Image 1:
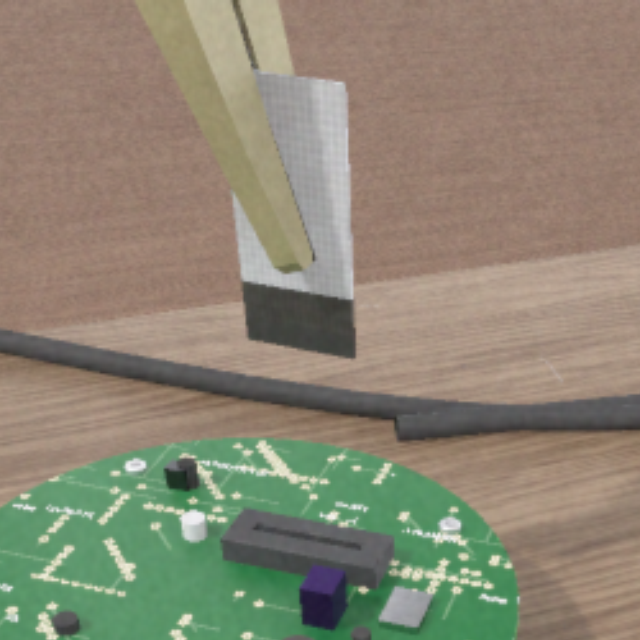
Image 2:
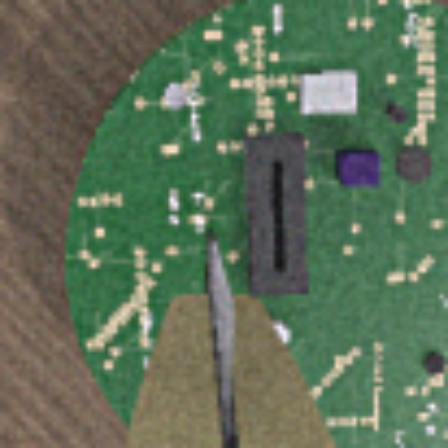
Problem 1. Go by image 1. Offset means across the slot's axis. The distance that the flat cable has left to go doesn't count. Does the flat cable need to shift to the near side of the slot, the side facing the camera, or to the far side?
near

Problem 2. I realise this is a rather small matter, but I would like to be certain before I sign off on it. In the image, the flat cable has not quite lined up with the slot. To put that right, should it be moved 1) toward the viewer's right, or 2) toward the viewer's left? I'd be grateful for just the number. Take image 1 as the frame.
2

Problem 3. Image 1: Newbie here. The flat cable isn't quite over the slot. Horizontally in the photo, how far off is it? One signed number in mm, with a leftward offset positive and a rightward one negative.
-1.5 mm

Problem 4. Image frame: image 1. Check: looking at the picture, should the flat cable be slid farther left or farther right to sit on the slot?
Farther left
